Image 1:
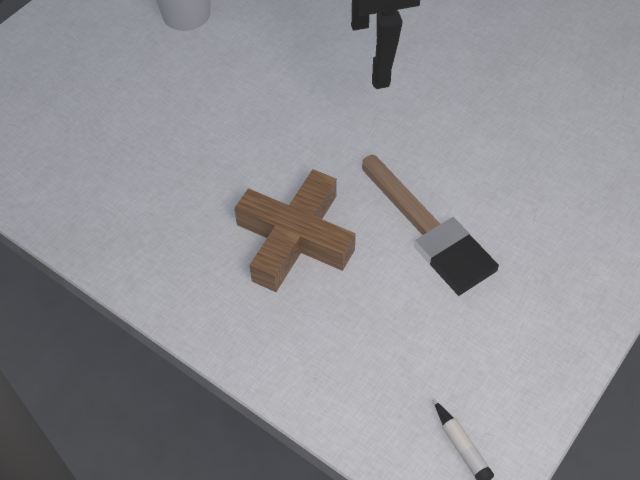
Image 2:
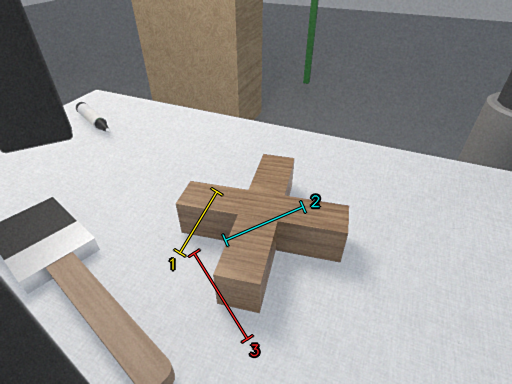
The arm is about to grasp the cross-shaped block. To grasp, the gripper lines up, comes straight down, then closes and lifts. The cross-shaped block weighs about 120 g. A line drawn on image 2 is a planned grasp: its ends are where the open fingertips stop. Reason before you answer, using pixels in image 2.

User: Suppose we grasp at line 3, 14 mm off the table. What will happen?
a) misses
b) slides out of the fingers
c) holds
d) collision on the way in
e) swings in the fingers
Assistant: Open fingertips: [194, 253] and [247, 338]
Way in: clear.
The fingers overlap it by 17 mm from their tips.
They meet a corner or a slope.
That's too steep for friction to hold.
Answer: b
